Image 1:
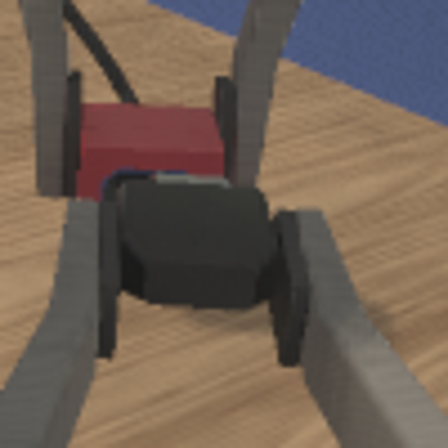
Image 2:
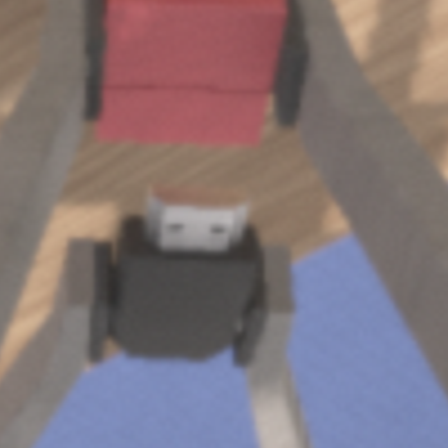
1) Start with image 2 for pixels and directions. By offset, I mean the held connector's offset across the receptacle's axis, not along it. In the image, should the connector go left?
Yes
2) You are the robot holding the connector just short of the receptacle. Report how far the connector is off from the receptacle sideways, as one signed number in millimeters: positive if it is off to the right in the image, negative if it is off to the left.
+5.2 mm
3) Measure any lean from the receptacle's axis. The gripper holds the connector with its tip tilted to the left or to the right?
The tip is tilted to the right.
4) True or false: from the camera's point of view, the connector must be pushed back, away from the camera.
True
